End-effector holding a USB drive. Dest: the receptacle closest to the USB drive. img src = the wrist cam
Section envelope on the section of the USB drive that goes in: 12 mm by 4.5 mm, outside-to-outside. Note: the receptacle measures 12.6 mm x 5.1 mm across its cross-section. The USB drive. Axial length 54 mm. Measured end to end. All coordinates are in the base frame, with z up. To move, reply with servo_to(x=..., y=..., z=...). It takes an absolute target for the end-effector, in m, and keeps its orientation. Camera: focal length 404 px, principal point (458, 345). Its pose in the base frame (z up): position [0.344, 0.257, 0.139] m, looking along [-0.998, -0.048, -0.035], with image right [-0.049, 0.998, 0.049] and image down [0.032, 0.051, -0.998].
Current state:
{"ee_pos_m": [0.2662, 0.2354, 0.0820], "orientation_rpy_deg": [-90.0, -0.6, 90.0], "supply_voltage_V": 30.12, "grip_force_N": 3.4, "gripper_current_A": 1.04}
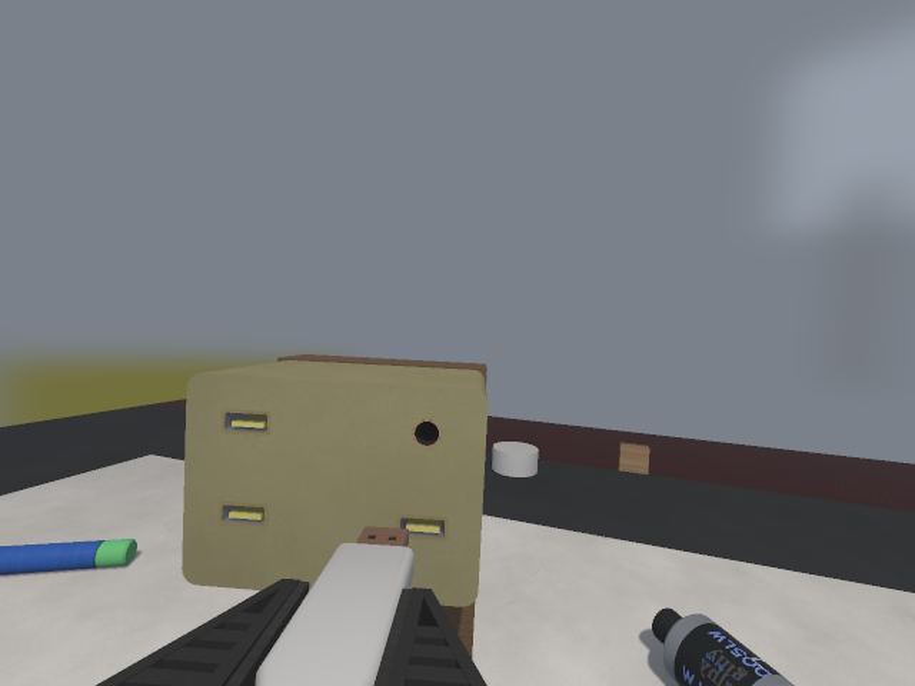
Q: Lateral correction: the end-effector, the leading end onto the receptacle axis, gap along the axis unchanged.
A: servo_to(x=0.2662, y=0.2442, z=0.0819)
